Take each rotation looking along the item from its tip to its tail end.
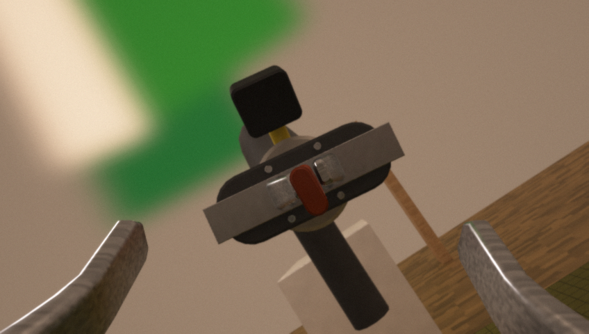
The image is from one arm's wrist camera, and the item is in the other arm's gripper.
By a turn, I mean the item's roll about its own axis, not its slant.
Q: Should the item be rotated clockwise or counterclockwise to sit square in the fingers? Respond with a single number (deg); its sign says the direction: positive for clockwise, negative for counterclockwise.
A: +5
